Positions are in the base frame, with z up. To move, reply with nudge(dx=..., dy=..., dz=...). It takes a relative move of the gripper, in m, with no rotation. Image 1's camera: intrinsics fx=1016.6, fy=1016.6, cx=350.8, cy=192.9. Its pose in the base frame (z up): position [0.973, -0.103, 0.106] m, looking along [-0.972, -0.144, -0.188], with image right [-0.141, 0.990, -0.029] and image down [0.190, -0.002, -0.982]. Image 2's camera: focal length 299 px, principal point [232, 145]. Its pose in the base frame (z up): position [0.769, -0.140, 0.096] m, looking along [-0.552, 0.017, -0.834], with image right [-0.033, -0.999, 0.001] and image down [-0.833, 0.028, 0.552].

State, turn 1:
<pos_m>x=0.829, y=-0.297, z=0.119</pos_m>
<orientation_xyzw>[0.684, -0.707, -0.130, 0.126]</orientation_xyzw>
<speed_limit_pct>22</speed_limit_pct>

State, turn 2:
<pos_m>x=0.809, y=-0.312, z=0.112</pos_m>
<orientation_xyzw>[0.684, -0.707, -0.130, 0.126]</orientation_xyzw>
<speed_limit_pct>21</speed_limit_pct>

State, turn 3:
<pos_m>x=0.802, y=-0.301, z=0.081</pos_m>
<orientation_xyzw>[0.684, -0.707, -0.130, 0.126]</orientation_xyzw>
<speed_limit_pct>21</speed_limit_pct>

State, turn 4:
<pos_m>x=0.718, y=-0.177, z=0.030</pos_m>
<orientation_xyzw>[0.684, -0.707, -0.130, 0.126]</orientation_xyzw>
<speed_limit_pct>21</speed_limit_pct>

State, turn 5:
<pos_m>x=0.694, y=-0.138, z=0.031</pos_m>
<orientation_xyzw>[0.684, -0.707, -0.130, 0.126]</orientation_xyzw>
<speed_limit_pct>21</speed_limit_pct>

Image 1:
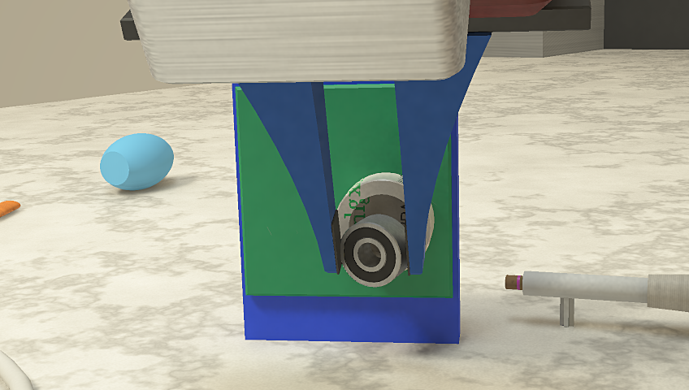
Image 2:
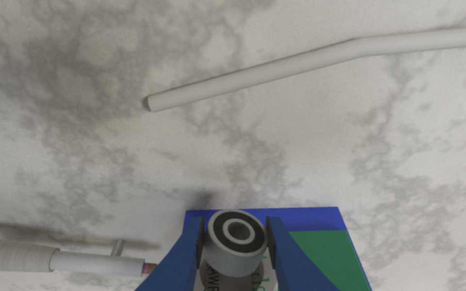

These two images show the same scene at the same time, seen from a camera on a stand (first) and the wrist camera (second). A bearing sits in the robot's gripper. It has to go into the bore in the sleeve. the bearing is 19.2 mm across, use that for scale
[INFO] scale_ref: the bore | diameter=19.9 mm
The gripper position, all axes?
x=0.694, y=-0.138, z=0.031
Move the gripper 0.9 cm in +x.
nudge(dx=0.009, dy=0.000, dz=0.000)
